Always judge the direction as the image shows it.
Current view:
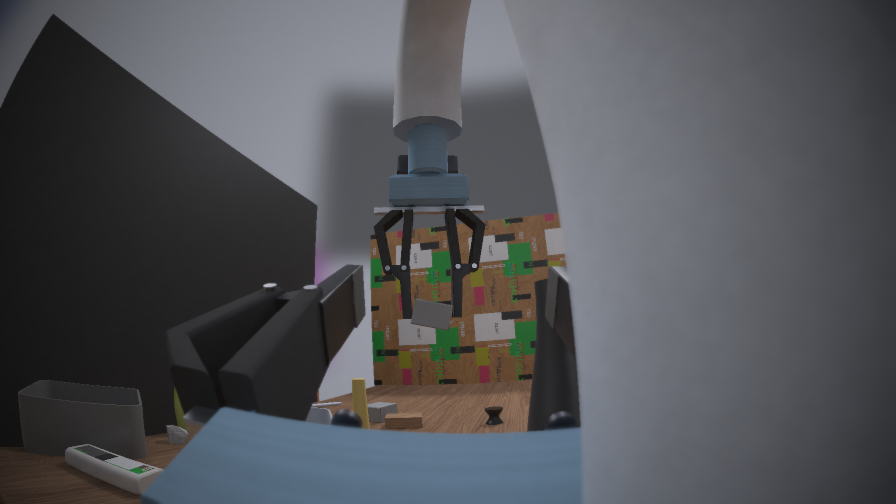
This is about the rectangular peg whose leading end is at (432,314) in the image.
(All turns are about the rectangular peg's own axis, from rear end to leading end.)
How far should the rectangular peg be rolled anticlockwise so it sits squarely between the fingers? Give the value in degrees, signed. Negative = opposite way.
12

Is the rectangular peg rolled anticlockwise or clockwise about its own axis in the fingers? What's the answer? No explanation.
clockwise
